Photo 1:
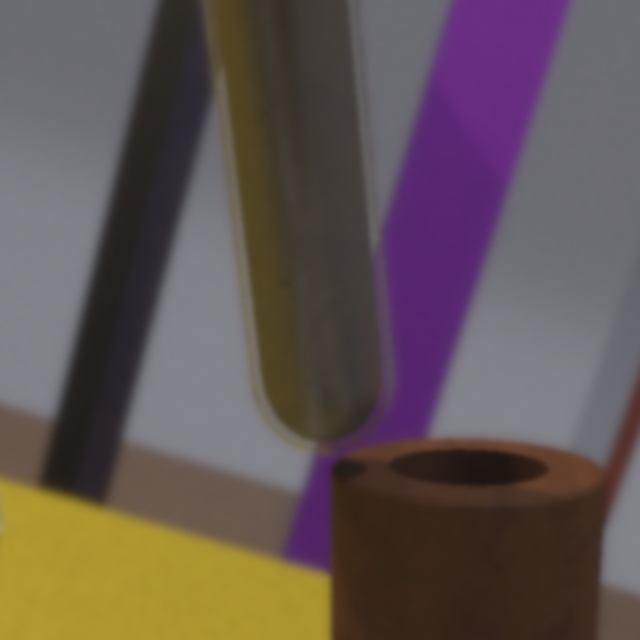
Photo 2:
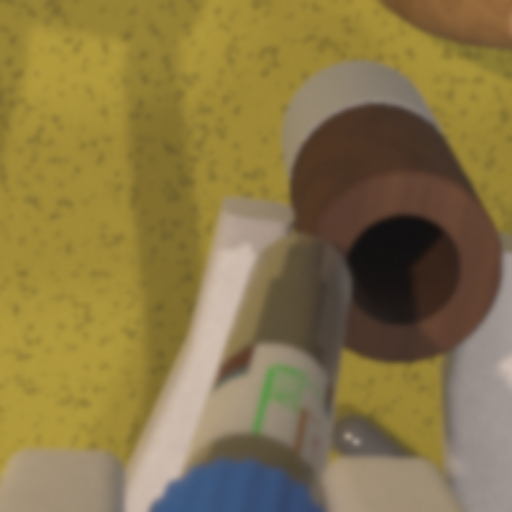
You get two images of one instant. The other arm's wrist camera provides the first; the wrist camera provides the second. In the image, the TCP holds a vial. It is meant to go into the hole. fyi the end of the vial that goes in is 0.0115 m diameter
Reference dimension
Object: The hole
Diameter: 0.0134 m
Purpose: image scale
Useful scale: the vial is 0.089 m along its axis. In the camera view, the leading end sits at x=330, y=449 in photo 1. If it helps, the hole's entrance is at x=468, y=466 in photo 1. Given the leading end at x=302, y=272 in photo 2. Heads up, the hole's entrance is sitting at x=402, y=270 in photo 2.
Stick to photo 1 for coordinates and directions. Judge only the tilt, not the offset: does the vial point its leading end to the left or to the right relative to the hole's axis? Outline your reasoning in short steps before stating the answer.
Leading end at x=330, y=449
30 mm back along its center line: x=288, y=59
If it were straight, that would be at x=330, y=58
The difference has a component of 42.3 px to the left
At about 13.31 px/mm, that's 42.3 / 13.31 = 3.2 mm
Its rear end leans asin(3.2 / 30) = 6° that way, so its leading end points to the right
Answer: Right
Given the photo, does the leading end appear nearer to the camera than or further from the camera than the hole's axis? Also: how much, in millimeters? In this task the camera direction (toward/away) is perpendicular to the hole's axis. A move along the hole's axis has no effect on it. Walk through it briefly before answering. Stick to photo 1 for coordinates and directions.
Photo 1: leading end at x=330, y=449, hole at x=468, y=466
Photo 2: leading end at x=302, y=272, hole at x=402, y=270
Let g be the gap along the axis, d the offset away from photo 1's camera, and s the offset to the right in photo 1
s ≈ -11.5 mm
In photo 1 it looks 1.0 mm out along the axis: 0.97 g + 0.23 d + 0.01 s = 1.0
In photo 2 it looks -3.6 mm out along the axis: 0.3 g - 0.83 d + 0.47 s = -3.6
Solving: g = 1.5 mm, d = -1.6 mm
Answer: Nearer, 1.6 mm
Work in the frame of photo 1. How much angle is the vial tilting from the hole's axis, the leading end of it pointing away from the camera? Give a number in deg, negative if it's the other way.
0
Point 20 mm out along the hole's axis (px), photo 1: x=477, y=218
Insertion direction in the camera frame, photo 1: [-0.02, 0.94, 0.33]
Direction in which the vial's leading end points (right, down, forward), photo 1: [0.09, 0.94, 0.33]
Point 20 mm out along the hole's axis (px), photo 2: x=421, y=324
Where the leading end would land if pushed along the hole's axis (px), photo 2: x=301, y=268
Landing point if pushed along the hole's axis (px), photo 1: x=330, y=468
